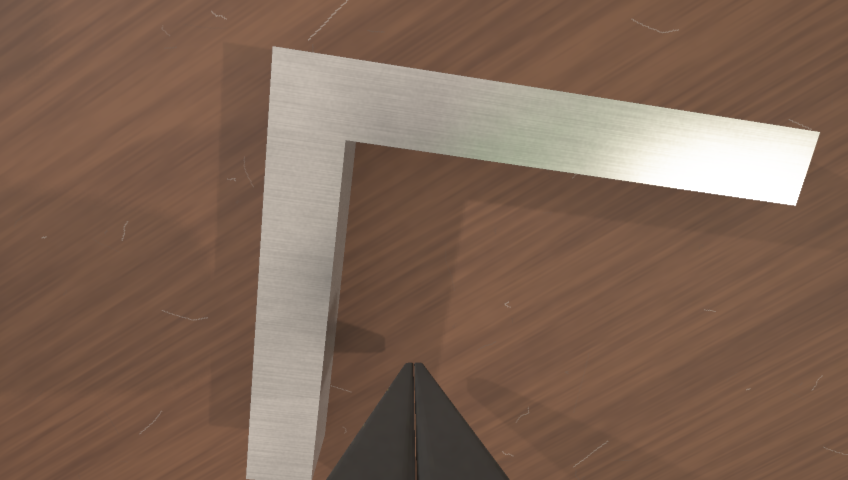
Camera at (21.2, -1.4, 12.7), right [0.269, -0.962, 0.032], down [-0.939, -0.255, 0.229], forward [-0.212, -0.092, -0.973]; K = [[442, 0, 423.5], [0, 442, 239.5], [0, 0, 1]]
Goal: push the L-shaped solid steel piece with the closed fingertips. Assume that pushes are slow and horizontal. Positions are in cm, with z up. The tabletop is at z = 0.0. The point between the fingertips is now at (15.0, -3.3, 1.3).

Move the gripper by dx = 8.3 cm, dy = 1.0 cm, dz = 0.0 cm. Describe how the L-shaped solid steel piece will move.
It slides along with almost no turn.

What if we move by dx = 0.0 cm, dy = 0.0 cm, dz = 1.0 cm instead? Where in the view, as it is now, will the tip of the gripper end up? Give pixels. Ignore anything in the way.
(414, 390)

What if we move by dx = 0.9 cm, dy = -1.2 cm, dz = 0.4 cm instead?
(465, 358)
